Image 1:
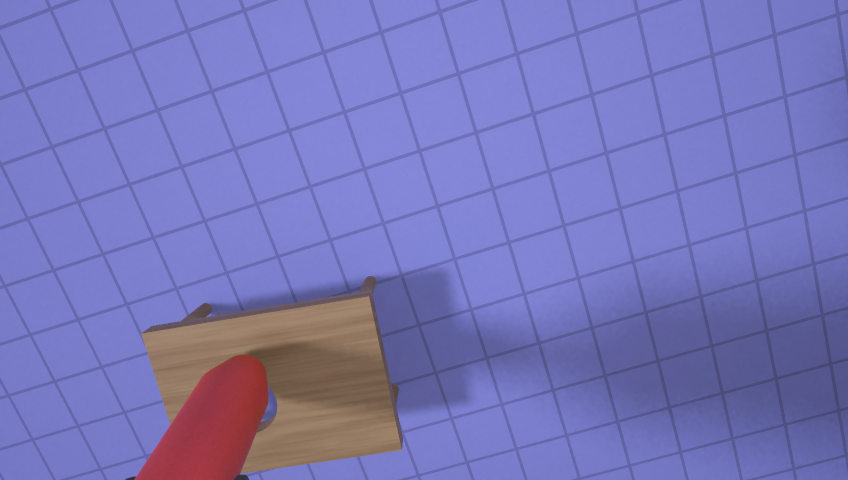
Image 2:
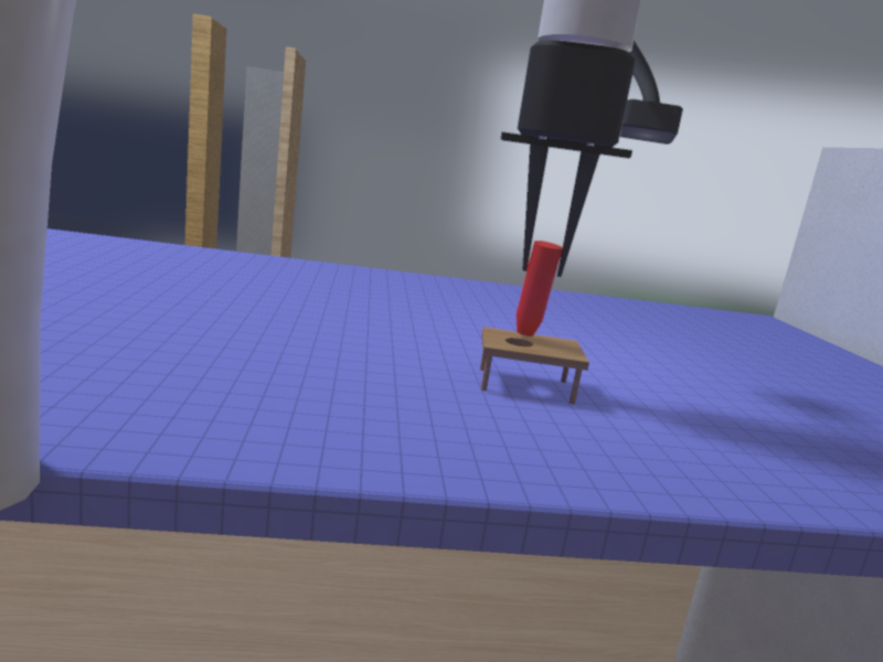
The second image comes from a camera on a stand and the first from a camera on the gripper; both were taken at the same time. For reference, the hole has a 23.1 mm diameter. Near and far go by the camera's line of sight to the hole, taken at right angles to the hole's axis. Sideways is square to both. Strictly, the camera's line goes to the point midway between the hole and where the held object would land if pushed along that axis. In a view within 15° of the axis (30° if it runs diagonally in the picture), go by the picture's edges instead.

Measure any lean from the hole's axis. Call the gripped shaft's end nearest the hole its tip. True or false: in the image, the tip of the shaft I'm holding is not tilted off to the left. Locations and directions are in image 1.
False
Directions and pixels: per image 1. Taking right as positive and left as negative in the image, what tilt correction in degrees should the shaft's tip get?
6°
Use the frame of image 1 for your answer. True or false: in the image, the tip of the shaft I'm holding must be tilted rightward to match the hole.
True
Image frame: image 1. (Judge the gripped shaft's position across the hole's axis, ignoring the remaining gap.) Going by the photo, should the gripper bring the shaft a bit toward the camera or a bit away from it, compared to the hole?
A bit away from the camera, 13.4 mm.
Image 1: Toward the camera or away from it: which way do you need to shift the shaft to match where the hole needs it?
Away
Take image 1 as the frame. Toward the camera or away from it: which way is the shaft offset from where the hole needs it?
Toward
